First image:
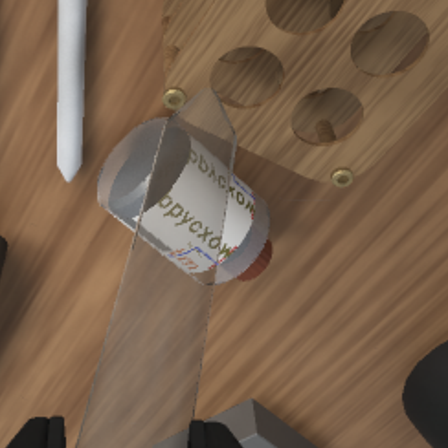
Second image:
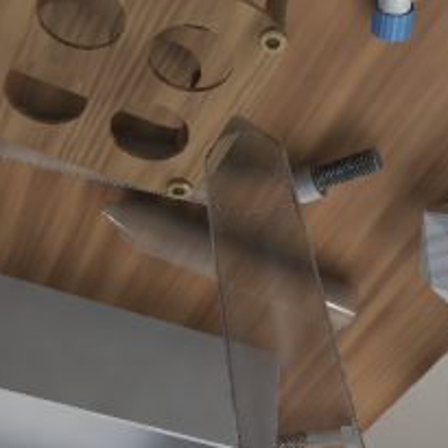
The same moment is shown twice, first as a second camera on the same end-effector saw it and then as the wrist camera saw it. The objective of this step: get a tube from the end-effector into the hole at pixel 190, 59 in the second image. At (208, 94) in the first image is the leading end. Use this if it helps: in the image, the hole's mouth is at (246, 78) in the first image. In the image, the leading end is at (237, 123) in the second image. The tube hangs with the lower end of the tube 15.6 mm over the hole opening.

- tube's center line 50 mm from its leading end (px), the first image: (172, 264)
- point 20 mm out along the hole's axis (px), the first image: (256, 122)
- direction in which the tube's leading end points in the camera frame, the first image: [0.24, -0.63, 0.74]
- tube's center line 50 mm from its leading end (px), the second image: (270, 295)
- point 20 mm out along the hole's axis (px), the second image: (178, 119)
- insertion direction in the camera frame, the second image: [0.02, -0.62, 0.78]
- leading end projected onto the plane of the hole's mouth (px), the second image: (242, 76)
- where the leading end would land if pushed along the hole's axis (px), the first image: (204, 61)

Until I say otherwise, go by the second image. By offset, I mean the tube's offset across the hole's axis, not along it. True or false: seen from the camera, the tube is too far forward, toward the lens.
False

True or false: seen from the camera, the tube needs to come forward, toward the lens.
True

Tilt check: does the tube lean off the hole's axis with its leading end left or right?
left

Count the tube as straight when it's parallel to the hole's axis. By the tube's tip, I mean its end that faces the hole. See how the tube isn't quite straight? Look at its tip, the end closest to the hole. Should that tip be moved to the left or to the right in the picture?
Right

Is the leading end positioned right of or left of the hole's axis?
right

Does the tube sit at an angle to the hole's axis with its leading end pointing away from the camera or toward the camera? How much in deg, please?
away, 10°

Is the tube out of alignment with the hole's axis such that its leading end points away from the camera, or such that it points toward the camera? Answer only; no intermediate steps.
away

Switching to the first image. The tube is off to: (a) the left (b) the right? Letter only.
a

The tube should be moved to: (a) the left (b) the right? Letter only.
b
